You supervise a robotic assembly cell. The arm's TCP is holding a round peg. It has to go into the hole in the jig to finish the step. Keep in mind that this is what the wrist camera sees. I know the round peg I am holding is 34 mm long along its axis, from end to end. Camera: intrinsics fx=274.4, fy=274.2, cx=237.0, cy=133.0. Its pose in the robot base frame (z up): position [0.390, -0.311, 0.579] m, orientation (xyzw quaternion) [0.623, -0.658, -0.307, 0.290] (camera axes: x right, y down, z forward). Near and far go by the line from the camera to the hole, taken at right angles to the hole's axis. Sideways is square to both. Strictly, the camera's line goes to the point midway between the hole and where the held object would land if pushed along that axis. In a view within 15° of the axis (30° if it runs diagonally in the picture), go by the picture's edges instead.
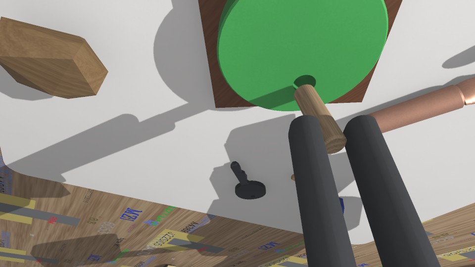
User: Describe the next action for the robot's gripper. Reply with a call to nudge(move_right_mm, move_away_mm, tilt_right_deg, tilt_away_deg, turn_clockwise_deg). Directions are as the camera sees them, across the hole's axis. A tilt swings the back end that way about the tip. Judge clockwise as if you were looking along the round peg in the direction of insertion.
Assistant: nudge(1.2, -2.9, -11, 3, 0)
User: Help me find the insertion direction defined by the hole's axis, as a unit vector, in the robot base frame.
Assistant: [0.00, 0.00, -1.00]
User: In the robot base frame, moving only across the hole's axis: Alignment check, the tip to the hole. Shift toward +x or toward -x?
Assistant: +x
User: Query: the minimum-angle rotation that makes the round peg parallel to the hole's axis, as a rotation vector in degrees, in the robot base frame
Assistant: [-9, -6, 0]
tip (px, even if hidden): (303, 92)
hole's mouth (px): (304, 83)
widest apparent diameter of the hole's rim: 23 px
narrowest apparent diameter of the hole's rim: 17 px
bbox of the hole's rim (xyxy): [293, 74, 316, 92]
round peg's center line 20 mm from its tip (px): (320, 121)
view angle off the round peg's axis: 41 deg
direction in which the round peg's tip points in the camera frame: [-0.16, -0.68, 0.72]
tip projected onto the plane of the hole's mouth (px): (302, 89)
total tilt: 11 deg
